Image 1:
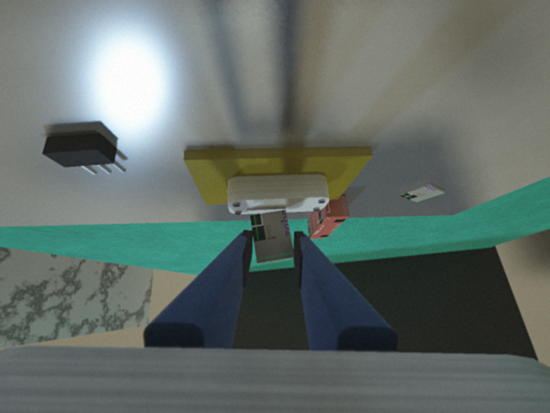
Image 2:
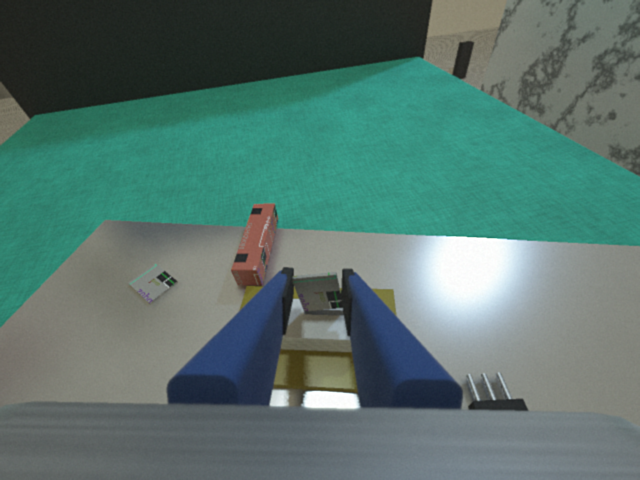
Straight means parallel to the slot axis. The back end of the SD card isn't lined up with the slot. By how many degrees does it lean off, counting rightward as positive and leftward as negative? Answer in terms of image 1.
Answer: +6°
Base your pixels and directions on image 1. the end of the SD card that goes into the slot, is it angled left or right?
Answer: left
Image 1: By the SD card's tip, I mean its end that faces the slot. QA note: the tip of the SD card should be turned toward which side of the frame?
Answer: Right
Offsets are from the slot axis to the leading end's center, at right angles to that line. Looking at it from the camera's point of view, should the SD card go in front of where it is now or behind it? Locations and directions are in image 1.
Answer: front
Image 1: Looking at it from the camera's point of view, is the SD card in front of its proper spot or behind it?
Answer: behind
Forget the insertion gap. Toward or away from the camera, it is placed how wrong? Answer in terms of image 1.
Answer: Too far away from the camera
